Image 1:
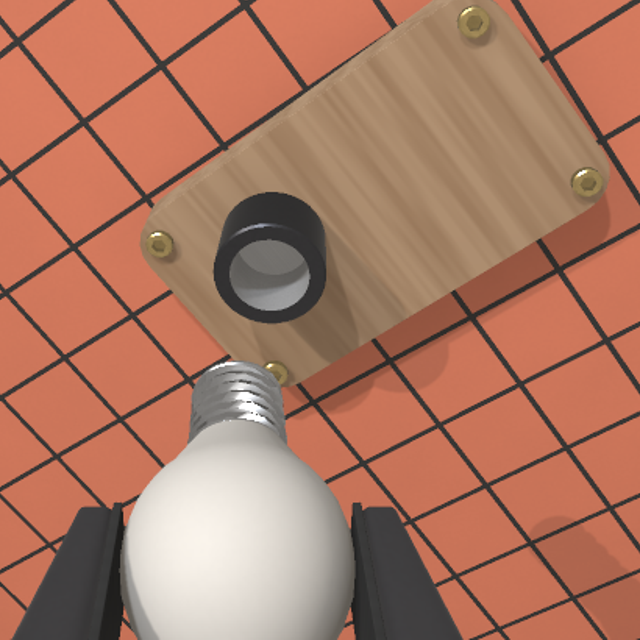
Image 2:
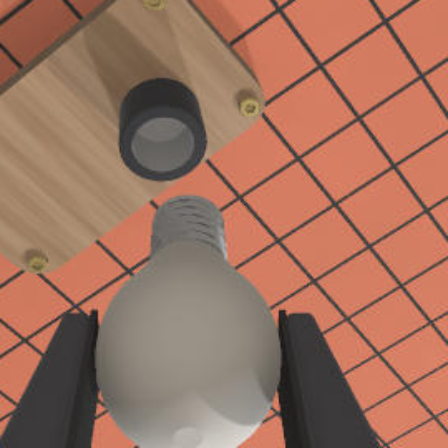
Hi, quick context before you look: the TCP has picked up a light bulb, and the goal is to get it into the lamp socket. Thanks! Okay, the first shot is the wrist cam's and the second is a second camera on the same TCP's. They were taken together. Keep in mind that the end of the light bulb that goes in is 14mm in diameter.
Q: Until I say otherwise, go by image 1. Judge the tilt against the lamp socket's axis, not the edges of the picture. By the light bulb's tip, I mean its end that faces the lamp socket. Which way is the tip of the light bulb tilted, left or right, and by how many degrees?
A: Left, 5.2 degrees
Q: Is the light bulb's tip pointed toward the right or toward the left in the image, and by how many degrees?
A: Toward the left, 5.2°
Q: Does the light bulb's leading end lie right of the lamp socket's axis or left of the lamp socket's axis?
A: Left
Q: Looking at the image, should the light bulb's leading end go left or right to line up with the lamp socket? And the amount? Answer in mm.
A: 2.7 mm right
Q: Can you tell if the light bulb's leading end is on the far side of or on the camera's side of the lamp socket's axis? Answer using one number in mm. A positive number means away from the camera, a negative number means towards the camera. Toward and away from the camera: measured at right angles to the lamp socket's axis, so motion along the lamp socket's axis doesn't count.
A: +2.8
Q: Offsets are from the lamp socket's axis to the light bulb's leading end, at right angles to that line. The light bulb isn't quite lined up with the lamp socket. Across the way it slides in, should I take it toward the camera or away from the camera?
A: toward
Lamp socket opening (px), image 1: (269, 275)
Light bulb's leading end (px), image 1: (237, 396)
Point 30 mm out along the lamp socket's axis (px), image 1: (258, 371)
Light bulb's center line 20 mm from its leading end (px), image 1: (237, 495)
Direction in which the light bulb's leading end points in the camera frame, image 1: [0.00, -0.38, 0.93]
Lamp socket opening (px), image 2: (163, 145)
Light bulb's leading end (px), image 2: (188, 223)
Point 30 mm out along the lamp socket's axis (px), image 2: (171, 224)
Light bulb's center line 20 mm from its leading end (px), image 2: (188, 300)
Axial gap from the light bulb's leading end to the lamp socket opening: 33.0 mm
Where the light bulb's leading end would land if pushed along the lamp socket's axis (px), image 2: (175, 135)
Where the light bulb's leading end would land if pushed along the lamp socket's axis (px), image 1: (253, 287)
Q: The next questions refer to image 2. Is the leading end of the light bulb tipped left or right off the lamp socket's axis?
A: Right
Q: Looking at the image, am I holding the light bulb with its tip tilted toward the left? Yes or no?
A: No
